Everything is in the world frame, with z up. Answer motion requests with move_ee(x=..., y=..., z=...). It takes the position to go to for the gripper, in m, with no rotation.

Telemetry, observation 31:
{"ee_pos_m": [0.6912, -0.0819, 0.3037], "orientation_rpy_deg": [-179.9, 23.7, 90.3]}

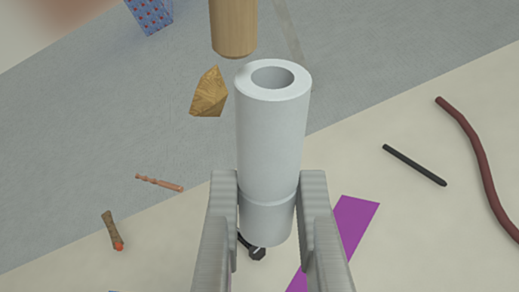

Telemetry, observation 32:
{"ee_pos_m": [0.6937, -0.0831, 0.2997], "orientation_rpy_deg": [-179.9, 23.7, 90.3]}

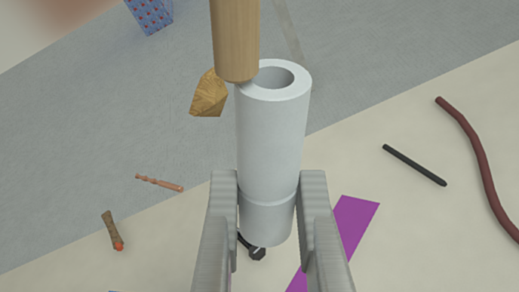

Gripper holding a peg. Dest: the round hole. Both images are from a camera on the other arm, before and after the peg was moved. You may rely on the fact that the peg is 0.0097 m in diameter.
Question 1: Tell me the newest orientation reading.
[-179.9, 23.7, 90.3]

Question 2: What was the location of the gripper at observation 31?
[0.6912, -0.0819, 0.3037]

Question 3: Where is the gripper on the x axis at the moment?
0.6937
